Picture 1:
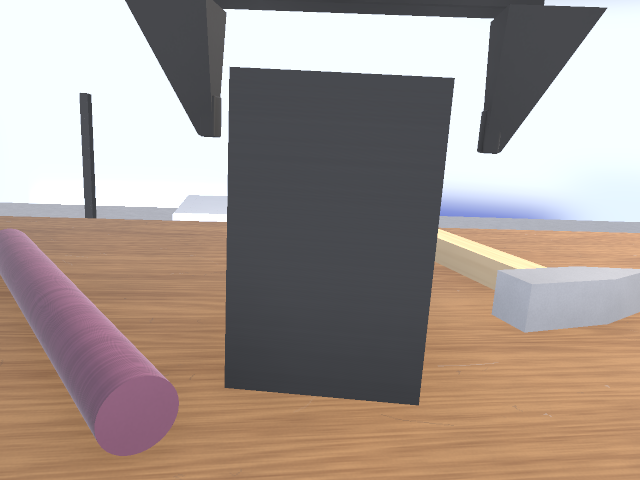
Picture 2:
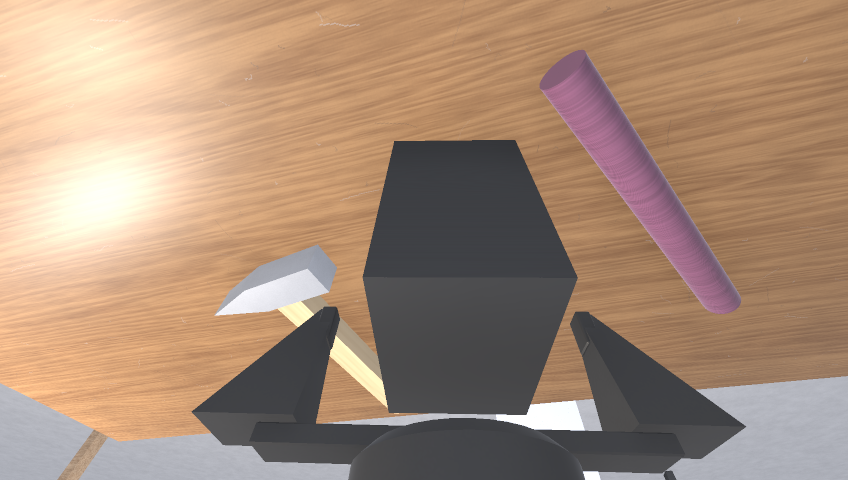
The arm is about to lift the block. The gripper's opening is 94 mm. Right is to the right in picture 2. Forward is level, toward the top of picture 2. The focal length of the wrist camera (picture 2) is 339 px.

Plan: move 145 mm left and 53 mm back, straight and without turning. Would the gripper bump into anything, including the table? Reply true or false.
true
